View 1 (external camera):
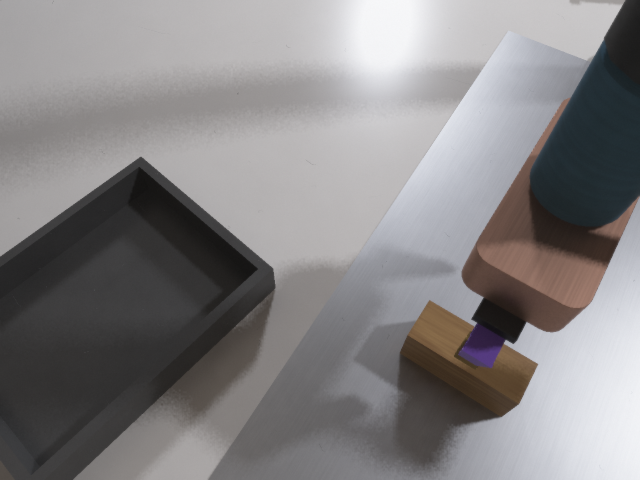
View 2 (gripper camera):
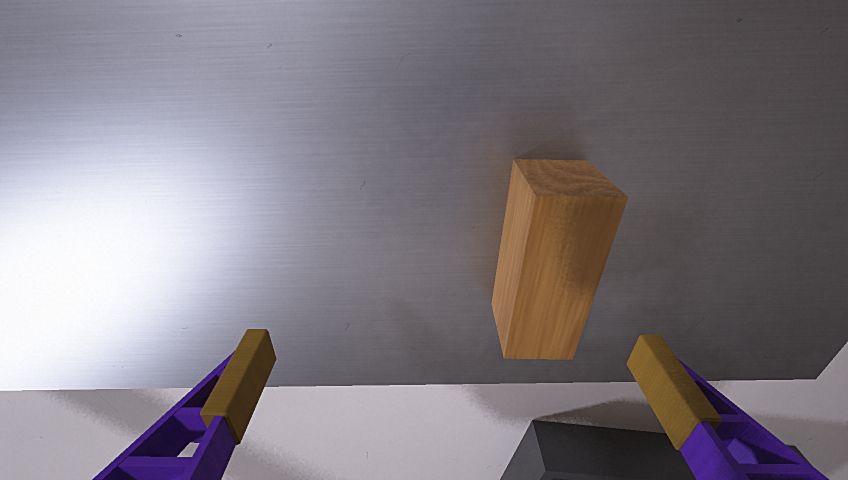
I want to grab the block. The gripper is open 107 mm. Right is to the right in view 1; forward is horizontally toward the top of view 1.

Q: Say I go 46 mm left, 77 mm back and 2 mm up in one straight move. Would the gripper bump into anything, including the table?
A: No.
